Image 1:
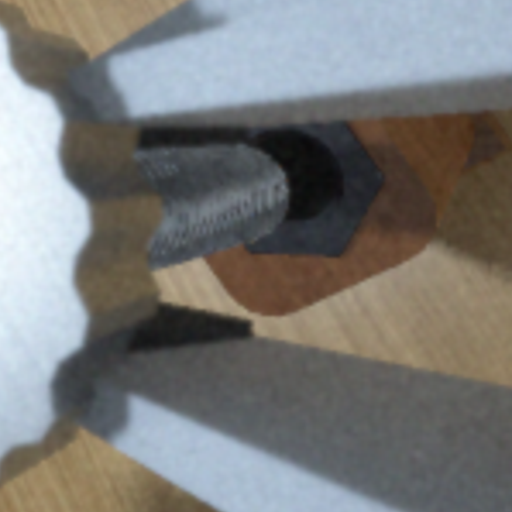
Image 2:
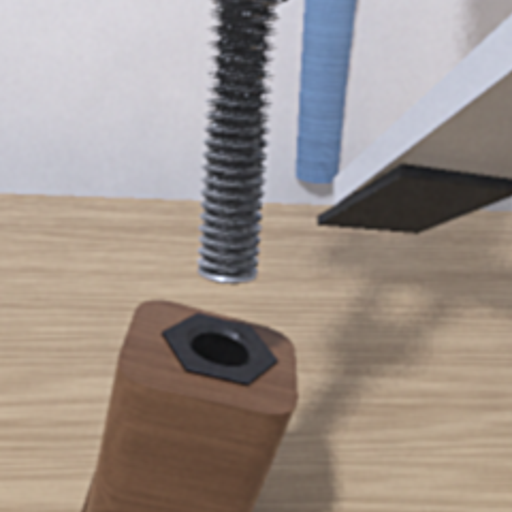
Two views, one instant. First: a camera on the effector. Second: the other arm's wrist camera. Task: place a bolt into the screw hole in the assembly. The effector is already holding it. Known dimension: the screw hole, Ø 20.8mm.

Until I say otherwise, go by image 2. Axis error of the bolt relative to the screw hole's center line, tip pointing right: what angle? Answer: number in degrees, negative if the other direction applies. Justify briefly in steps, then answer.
Tip at (227, 275)
50 mm back along its center line: (238, 109)
If it were straight, that would be at (272, 122)
The difference has a component of 37.5 px left
At about 3.61 px/mm, that's 37.5 / 3.61 = 10.4 mm
Its rear end leans asin(10.4 / 50) = 12° that way, so its tip points right
Answer: 12

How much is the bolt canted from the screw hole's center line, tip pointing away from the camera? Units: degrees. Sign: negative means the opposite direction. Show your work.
If it were straight, the bolt would be seen about 63° from end-on
It's seen about 72° from end-on
Its rear end leans 72 - 63 = 9° away from the camera, so its tip points toward the camera
Answer: -9
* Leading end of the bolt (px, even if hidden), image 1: (240, 194)
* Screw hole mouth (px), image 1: (285, 181)
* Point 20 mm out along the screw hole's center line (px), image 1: (260, 207)
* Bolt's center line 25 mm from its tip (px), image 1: (201, 199)
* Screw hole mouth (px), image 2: (222, 344)
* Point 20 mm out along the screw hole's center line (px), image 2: (237, 296)
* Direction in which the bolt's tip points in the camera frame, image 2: [-0.14, 0.89, 0.43]
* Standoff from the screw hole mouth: 26.3 mm
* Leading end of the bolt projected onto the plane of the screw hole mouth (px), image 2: (208, 340)
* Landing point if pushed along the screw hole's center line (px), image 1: (276, 161)
